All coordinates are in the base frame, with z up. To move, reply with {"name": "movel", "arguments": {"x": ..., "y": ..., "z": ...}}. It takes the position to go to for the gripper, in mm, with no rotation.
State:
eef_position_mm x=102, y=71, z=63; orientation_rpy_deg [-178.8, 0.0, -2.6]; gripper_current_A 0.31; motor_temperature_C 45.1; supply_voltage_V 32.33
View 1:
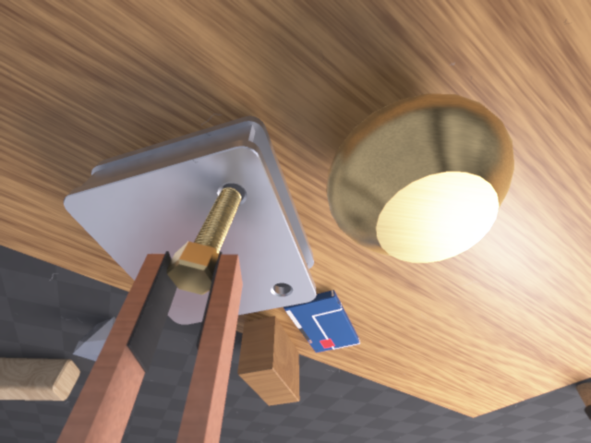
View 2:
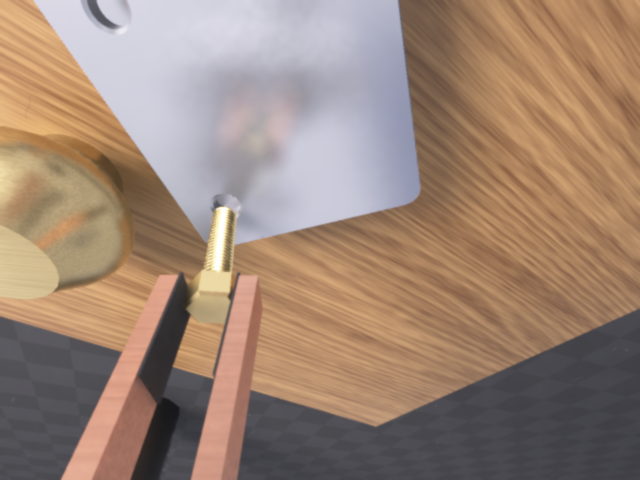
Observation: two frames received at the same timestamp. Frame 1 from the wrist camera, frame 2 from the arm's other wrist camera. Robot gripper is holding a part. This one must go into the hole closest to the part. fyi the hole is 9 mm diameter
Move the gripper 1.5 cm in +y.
{"name": "movel", "arguments": {"x": 102, "y": 86, "z": 63}}

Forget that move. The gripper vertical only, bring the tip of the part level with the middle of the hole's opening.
{"name": "movel", "arguments": {"x": 102, "y": 71, "z": 60}}
